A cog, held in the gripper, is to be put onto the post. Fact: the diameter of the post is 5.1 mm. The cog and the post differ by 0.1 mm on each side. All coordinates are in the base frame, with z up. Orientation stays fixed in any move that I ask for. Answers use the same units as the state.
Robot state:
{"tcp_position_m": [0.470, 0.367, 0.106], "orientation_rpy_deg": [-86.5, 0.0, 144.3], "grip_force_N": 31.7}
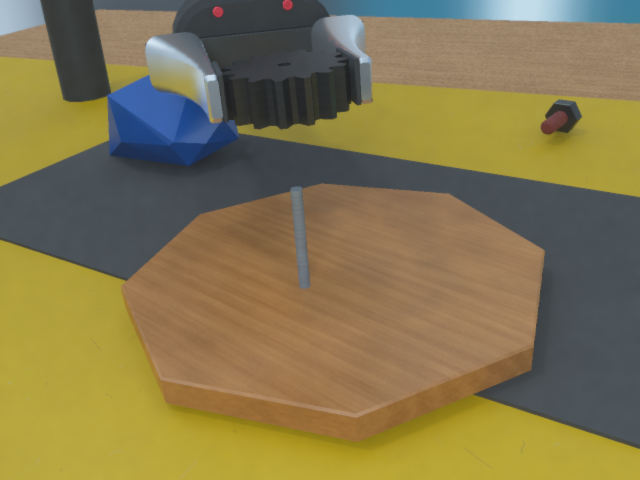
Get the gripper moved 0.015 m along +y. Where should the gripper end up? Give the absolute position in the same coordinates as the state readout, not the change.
[0.470, 0.382, 0.106]
